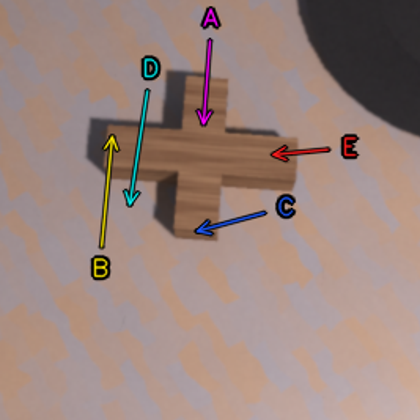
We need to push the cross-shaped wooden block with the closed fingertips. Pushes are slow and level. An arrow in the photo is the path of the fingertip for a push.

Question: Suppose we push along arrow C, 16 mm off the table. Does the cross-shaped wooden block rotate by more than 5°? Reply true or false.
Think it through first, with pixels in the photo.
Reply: The push goes from (264, 212) to (197, 231).
In the photo, it goes mostly left.
The center of mass is at (202, 158).
The push's line passes below the center of mass.
Pushing left, below the center of mass, turns it clockwise.
Answer: true
